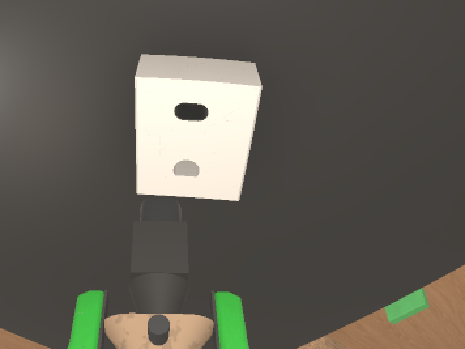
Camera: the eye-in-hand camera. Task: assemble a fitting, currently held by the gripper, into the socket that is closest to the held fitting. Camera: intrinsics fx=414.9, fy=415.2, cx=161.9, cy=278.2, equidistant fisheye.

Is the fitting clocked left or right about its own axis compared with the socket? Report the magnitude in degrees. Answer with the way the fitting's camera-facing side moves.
Left, 1°
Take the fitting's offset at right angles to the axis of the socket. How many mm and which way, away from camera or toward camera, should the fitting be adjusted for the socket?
5.5 mm toward the camera.
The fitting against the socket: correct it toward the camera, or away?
toward the camera
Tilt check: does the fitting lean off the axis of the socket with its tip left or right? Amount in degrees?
Left, 3°
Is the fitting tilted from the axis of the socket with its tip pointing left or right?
Left
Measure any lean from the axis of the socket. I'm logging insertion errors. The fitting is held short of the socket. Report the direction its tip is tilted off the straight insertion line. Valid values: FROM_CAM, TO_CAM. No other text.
TO_CAM
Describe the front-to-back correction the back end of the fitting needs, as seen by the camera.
Leaning toward the camera
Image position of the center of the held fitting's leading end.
(160, 205)
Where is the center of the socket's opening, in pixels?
(191, 112)
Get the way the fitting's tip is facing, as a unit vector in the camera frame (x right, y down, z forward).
[0.01, -0.85, 0.53]
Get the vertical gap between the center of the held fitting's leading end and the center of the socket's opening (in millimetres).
53.7 mm
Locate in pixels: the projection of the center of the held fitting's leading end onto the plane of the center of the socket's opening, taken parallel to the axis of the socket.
(168, 121)
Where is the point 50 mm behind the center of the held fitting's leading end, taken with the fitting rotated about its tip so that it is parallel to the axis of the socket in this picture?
(148, 338)
